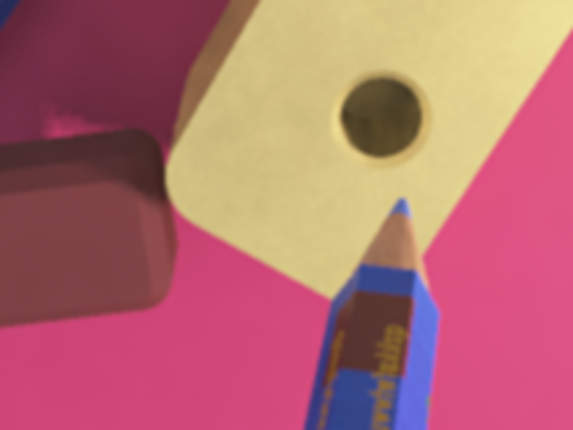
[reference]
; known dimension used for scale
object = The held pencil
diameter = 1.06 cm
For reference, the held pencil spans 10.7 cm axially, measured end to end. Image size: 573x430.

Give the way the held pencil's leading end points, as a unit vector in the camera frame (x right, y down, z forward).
[0.16, -0.54, 0.83]

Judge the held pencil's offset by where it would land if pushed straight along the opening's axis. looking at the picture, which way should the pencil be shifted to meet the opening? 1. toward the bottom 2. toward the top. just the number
1

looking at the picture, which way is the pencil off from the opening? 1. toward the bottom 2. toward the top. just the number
2

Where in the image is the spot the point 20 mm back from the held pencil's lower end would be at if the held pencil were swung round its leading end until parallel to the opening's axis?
(419, 264)

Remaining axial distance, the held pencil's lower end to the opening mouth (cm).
Can't tell exactly when looking along the axis: probably 2.6 to 4.8 cm. A look from the side would settle it.

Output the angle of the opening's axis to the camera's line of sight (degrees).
15

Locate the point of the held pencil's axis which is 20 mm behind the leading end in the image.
(385, 304)

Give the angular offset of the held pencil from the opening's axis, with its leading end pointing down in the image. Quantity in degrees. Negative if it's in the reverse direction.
-13

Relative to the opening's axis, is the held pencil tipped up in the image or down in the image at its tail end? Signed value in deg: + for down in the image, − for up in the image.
13

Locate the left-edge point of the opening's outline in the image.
(339, 120)

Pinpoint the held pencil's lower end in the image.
(402, 201)

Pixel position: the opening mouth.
(381, 120)

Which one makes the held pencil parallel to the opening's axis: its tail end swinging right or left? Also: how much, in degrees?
9 deg right

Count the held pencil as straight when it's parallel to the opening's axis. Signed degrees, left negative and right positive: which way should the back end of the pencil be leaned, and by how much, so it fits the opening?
+9°

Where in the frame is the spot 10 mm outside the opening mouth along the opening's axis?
(387, 139)

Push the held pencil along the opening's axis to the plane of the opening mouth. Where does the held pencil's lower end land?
(376, 108)

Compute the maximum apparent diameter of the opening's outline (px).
84

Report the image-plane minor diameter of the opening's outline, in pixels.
80
